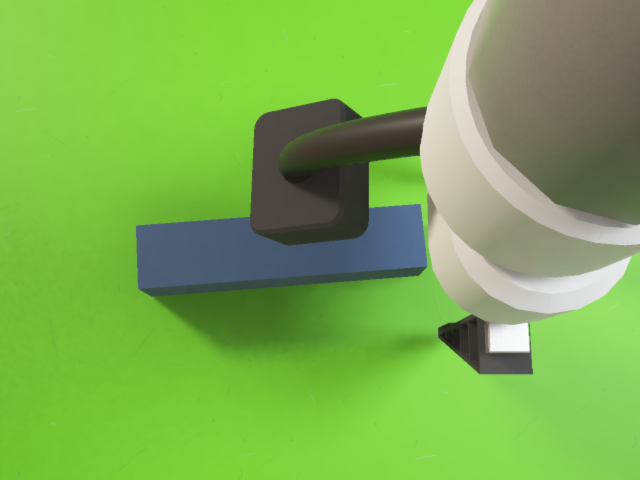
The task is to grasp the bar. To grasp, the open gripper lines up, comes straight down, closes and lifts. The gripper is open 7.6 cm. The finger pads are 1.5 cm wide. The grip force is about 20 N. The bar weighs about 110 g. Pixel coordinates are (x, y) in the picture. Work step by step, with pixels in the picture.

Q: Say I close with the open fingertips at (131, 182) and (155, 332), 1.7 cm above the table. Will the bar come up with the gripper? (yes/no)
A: Way in: clear.
The fingers overlap it by 1.3 cm from their tips.
Width at the pads: 3.1 cm
Once gripped, the pads press on it about 5° from head-on.
Weight: about 110 g
Center of mass: (282, 251), 6.6 cm horizontally from the middle of where it's gripped
The pads can hold that.
Answer: yes
